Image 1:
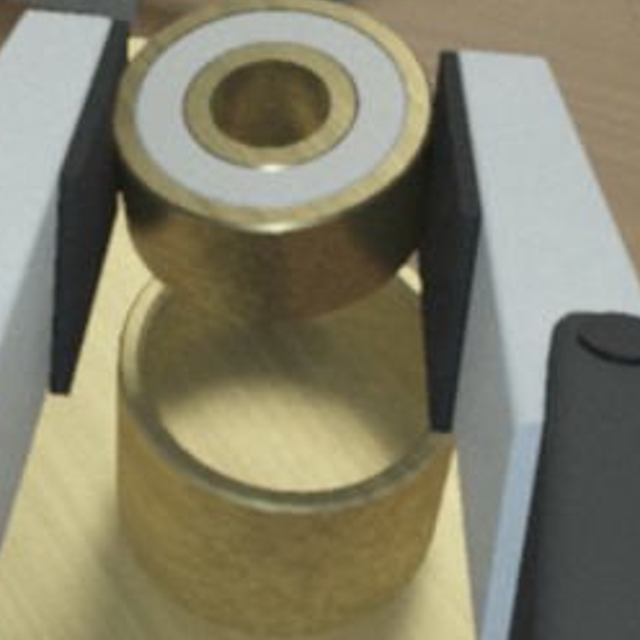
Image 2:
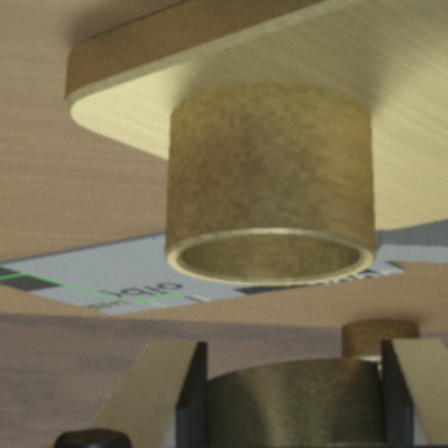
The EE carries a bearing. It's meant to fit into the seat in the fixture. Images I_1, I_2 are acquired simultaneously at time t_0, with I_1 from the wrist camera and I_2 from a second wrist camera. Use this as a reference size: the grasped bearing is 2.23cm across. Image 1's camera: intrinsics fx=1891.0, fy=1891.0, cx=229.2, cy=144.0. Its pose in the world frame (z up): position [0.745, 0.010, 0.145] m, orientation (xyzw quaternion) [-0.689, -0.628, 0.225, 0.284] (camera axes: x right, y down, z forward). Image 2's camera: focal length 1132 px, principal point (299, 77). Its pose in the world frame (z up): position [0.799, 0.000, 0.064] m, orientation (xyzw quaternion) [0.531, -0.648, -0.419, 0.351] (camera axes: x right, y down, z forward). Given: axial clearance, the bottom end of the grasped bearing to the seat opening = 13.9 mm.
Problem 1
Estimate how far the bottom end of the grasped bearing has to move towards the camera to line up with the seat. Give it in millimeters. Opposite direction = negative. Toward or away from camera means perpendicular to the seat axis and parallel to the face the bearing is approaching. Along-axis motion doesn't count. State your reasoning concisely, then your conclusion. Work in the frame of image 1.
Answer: Image 1: leading end at (276, 198), seat at (293, 357)
Image 2: leading end at (290, 377), seat at (270, 261)
Let g be the gap along the axis, d the offset away from image 1's camera, and s the offset to the right in image 1
s ≈ -2.5 mm
In image 1 it looks 11.2 mm out along the axis: 0.59 g + 0.81 d + 0.01 s = 11.2
In image 2 it looks 14.4 mm out along the axis: 0.97 g + 0.25 d = 14.4
Solving: g = 13.9 mm, d = 3.7 mm
Answer: 3.7

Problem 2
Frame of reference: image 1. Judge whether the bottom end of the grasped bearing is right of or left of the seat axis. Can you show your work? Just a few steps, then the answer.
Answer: Leading end at (276, 198), seat at (293, 357)
Gap along the axis ≈ 13.9 mm
Pushed straight in, it lands at (265, 314)
Its miss has a component of 32.6 px left
Scale that way ≈ 12.97 px/mm
Offset = 32.6 / 12.97 = 2.5 mm
Answer: Left

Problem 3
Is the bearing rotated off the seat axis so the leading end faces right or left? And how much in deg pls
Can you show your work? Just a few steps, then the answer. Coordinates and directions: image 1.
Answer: Leading end at (276, 198)
10 mm back along its center line: (270, 103)
If it were straight, that would be at (286, 103)
The difference has a component of 15.4 px left
At about 14.59 px/mm, that's 15.4 / 14.59 = 1.1 mm
Its tail end leans asin(1.1 / 10) = 6° that way, so its leading end points right
Answer: Right, 6 degrees
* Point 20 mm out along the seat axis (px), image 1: (314, 185)
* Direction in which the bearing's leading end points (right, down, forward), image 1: [0.06, 0.67, 0.74]
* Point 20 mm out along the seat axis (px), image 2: (270, 424)
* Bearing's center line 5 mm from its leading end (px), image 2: (295, 418)
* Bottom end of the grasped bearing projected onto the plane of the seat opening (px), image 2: (289, 268)
